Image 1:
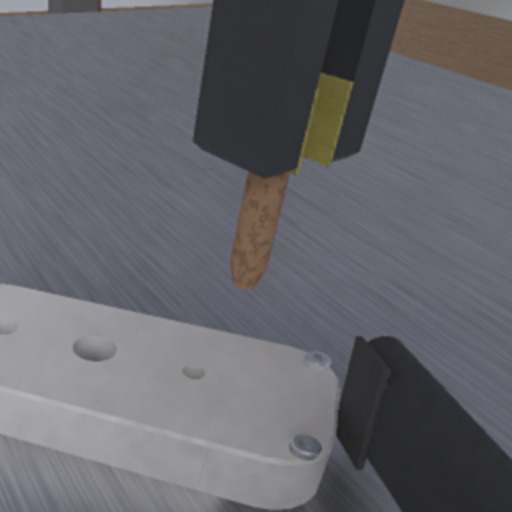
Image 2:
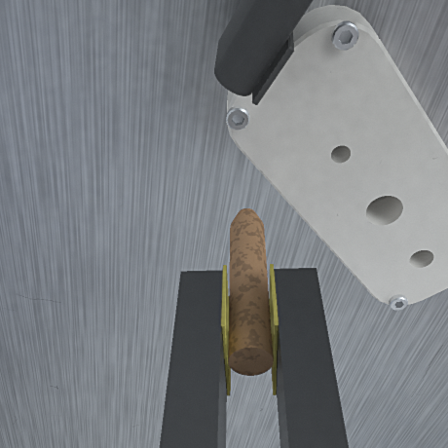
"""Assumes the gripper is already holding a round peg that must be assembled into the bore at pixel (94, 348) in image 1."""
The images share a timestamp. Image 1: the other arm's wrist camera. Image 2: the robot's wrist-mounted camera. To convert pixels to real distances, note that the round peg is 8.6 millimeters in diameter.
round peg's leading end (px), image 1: x=244, y=284
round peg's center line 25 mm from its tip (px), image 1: x=266, y=183
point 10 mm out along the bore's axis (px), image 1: x=97, y=311
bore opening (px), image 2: x=384, y=210
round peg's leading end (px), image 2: x=246, y=216
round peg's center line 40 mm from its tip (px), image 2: x=249, y=332
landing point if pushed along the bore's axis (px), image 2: x=246, y=197
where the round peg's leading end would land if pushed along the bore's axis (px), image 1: x=237, y=316

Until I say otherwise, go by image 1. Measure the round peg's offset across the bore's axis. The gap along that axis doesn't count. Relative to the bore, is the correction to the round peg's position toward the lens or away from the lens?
Toward the lens

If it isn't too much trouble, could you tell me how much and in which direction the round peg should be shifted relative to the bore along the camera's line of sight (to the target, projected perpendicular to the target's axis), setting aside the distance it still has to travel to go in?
22 mm toward the camera

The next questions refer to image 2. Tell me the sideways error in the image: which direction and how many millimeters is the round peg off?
Left, 36 mm

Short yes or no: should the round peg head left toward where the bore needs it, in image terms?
No
